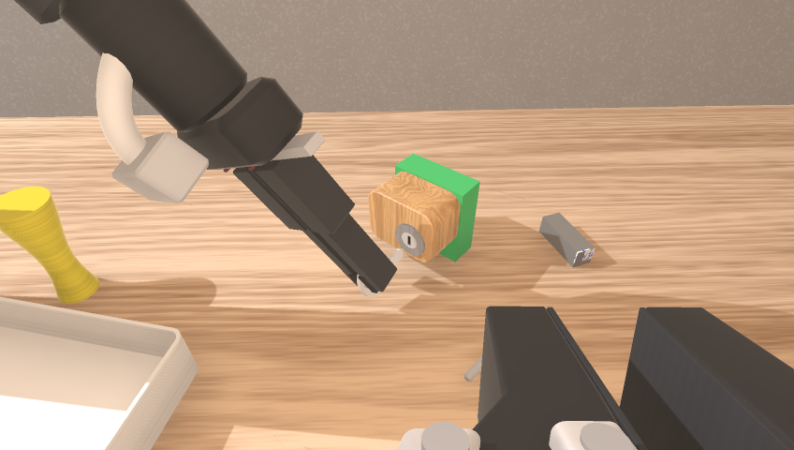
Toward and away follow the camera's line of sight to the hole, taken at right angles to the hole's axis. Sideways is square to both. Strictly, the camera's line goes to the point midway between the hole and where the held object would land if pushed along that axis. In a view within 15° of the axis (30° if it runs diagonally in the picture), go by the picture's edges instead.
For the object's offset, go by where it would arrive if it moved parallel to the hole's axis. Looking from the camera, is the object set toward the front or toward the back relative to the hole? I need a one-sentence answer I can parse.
It is set toward the back.
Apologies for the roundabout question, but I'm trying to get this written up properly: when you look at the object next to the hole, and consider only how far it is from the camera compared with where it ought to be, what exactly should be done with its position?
Move it closer to the camera
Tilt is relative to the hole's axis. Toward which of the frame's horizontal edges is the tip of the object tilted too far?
Toward the top edge
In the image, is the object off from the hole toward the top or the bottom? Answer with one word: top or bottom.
bottom
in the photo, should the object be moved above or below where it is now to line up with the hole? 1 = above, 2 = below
1
